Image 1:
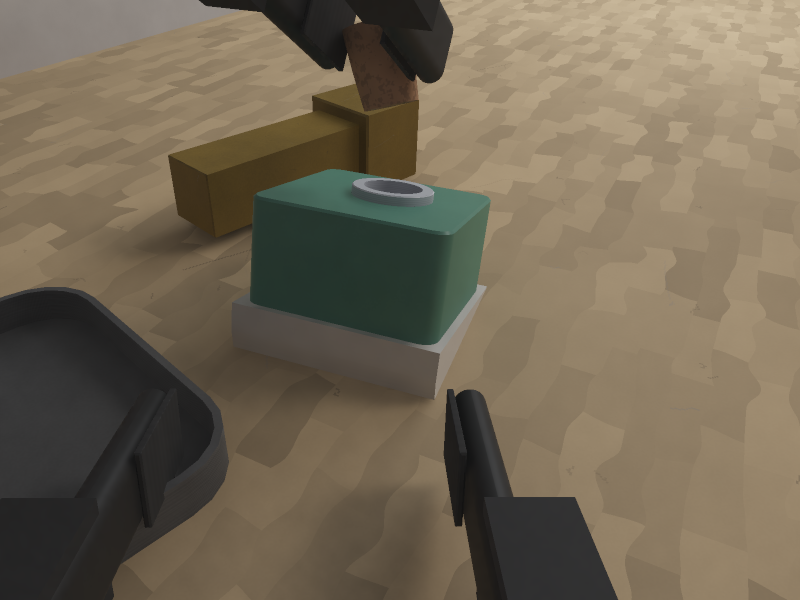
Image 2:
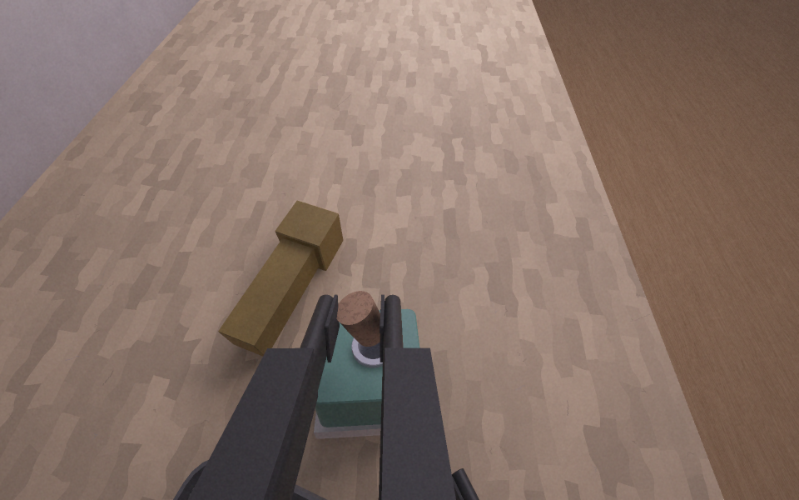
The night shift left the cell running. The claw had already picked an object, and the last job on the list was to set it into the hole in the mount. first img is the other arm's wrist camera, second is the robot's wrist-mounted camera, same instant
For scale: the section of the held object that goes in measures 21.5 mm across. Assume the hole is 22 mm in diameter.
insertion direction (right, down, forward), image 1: [-0.11, 0.93, 0.36]
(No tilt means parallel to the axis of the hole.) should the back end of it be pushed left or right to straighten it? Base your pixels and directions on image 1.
right
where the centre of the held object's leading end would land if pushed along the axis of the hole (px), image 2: [372, 357]
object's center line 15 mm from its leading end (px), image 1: [382, 60]
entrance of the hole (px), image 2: [373, 344]
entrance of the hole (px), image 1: [393, 186]
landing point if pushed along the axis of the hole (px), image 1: [382, 190]
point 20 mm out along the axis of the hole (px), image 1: [399, 132]
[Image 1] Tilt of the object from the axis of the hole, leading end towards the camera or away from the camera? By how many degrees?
7° towards
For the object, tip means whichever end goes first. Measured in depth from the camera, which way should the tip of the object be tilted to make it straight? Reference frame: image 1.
Away from the camera
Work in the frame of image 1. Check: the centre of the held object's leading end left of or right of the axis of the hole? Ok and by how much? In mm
4 mm left
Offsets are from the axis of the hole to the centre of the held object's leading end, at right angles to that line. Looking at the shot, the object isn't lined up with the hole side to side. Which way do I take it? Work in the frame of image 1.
Right
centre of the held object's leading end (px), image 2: [371, 332]
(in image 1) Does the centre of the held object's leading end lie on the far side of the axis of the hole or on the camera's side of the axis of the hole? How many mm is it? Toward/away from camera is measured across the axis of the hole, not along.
9 mm to the camera's side
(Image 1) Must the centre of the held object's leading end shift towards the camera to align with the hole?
no
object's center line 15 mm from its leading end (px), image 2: [362, 318]
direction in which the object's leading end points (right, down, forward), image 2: [0.31, 0.69, 0.65]
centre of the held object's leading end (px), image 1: [391, 105]
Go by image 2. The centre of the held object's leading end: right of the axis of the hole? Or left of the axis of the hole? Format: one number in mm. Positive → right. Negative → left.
-1
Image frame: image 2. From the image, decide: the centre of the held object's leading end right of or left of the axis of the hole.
left
